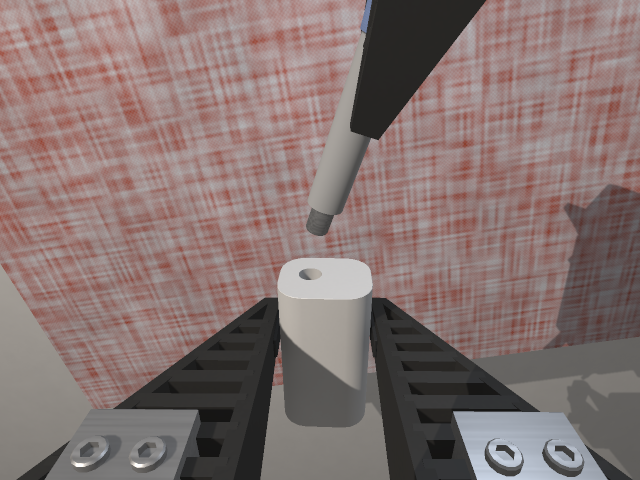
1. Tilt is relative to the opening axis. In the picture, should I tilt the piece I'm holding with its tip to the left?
No
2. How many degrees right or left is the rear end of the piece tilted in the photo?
17° right.
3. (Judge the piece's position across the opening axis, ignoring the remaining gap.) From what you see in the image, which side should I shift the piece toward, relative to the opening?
The left
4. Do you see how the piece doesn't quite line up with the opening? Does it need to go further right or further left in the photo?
It needs to go further left.
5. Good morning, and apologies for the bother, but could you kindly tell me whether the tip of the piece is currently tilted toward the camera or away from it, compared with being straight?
Away
